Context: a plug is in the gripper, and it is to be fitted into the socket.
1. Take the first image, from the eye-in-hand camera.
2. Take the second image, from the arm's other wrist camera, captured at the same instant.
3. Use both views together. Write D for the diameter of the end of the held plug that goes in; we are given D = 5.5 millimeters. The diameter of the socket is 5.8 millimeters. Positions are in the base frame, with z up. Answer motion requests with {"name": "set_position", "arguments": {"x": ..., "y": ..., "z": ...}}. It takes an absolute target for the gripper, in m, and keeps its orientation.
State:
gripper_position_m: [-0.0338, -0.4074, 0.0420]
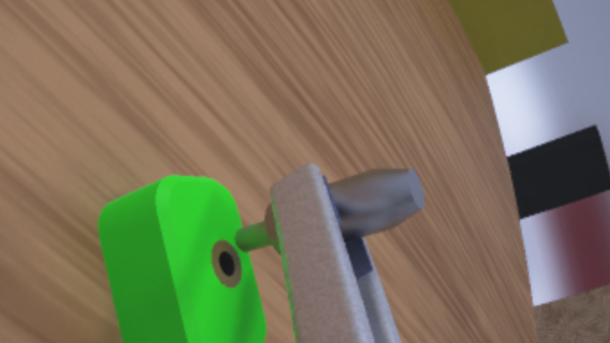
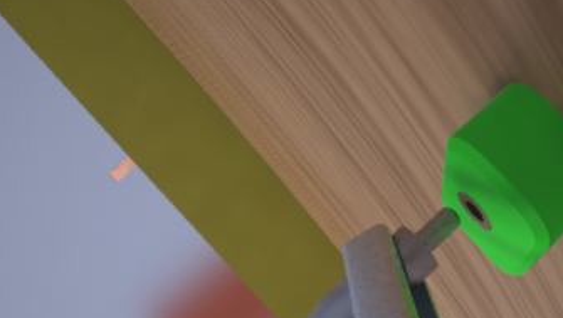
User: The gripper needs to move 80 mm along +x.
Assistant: {"name": "set_position", "arguments": {"x": 0.0462, "y": -0.4074, "z": 0.0420}}
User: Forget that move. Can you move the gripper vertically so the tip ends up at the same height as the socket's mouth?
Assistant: {"name": "set_position", "arguments": {"x": -0.0338, "y": -0.4074, "z": 0.0393}}
